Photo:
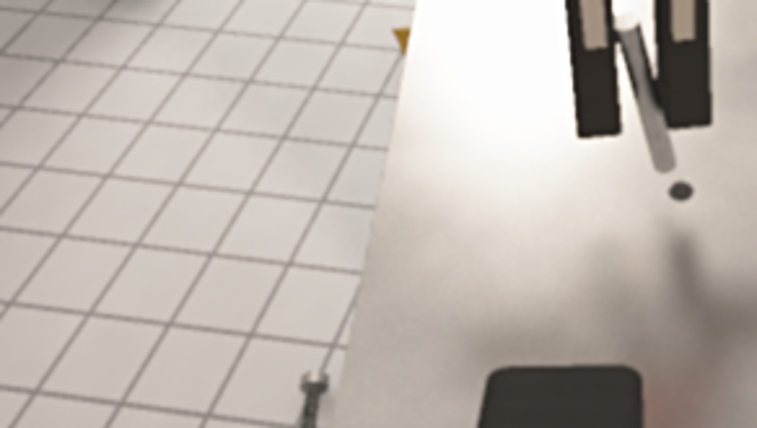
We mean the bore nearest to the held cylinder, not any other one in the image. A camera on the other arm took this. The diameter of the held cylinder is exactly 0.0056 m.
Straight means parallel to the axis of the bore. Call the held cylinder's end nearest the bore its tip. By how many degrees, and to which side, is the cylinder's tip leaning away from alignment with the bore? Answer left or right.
10 degrees, right
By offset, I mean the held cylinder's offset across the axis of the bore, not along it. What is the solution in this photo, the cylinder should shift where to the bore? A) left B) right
B
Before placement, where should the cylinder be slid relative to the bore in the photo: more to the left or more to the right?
It should be slid more to the right.
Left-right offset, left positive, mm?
3.7 mm
